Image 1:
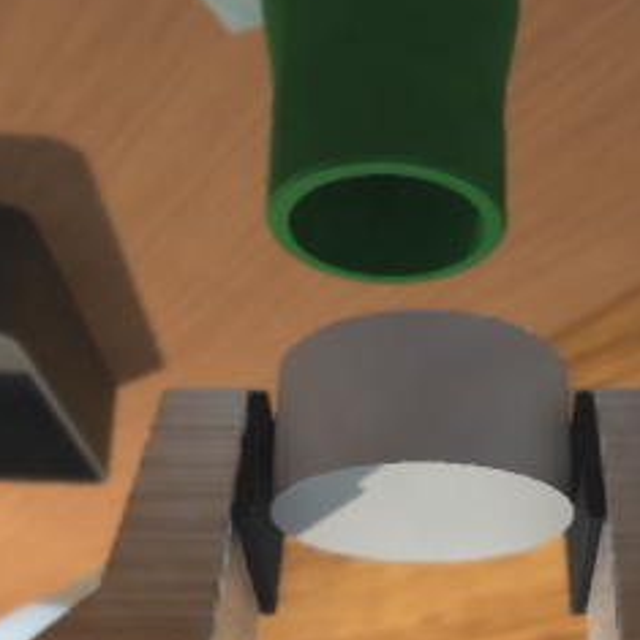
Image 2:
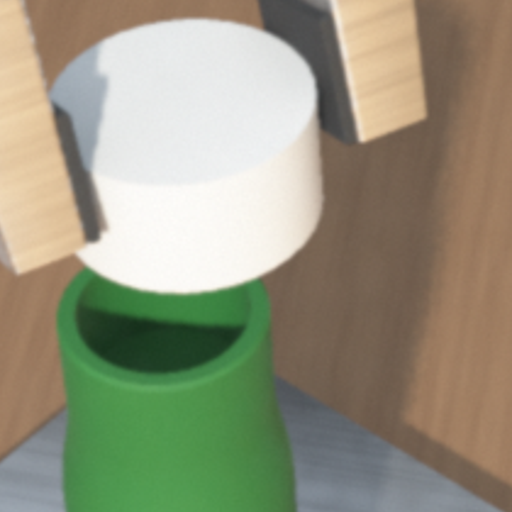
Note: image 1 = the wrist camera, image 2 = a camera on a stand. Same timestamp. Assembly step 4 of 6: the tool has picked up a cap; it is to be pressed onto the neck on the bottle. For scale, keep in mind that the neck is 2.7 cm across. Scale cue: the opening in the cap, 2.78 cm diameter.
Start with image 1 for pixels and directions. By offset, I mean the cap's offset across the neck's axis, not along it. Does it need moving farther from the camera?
No.
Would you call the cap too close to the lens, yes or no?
No
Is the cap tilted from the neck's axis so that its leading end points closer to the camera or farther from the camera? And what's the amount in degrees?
farther, 3.3°
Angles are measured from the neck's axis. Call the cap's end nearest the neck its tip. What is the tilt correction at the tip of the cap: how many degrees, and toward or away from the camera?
3.3° toward the camera
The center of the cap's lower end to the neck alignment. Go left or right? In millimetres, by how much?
left, 4 mm
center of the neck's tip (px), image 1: (387, 229)
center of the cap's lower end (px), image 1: (423, 380)
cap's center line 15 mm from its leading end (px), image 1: (422, 508)
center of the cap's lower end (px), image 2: (191, 206)
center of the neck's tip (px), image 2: (162, 310)
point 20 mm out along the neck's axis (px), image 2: (151, 192)
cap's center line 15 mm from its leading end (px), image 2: (180, 107)
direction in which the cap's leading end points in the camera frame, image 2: [0.11, 0.73, 0.68]
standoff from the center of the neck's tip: 17 mm
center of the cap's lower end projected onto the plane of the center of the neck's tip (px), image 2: (199, 308)
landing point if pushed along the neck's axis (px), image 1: (424, 239)
